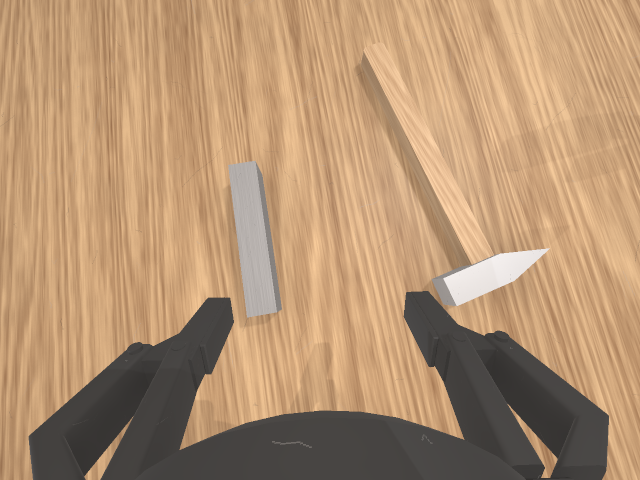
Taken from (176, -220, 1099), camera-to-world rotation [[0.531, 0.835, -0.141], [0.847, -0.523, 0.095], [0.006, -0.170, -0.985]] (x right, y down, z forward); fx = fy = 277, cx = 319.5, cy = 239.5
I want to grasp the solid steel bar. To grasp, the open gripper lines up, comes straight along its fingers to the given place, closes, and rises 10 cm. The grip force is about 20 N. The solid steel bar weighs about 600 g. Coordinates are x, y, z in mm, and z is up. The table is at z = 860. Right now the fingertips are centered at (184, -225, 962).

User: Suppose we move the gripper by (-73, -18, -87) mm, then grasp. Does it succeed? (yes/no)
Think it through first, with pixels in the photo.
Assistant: Open fingertips: (202, 236) and (303, 233)
Their height above the table: 15 mm
Way in: clear.
The fingers overlap it by 20 mm from their tips.
Width at the pads: 24 mm
Once gripped, the pads press on it head-on.
Weight: about 600 g
Center of mass: (255, 238)
The pads can hold that.
Answer: yes

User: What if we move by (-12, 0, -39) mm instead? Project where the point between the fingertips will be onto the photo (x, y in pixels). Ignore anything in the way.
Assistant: (308, 285)

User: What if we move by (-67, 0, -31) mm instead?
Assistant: (261, 210)

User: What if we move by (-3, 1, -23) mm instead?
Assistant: (316, 298)

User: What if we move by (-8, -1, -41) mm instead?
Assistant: (311, 292)

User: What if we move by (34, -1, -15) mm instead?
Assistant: (352, 362)

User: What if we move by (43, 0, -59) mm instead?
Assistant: (352, 356)

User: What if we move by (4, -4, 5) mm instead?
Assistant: (315, 321)

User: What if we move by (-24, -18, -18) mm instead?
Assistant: (267, 284)
